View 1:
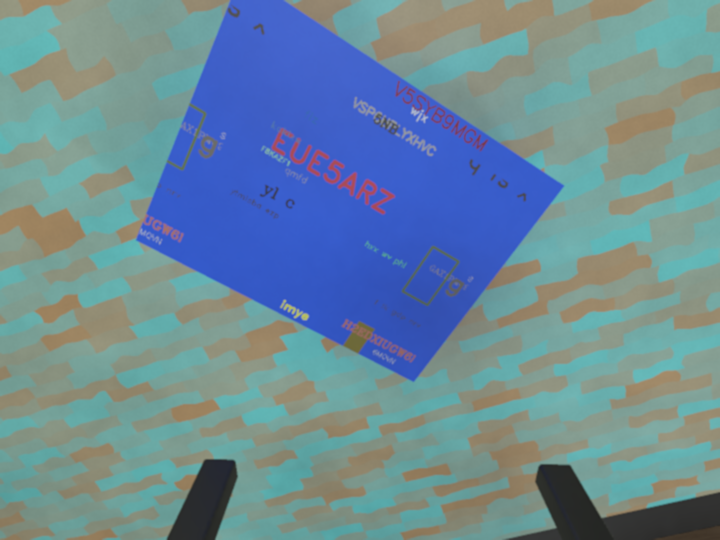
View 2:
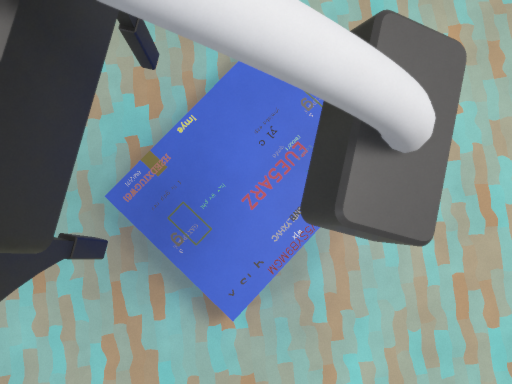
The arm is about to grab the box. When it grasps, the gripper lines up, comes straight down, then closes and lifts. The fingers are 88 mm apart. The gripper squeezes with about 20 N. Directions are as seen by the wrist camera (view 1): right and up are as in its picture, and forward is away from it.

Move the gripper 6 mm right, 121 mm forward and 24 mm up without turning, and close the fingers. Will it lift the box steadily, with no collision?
No
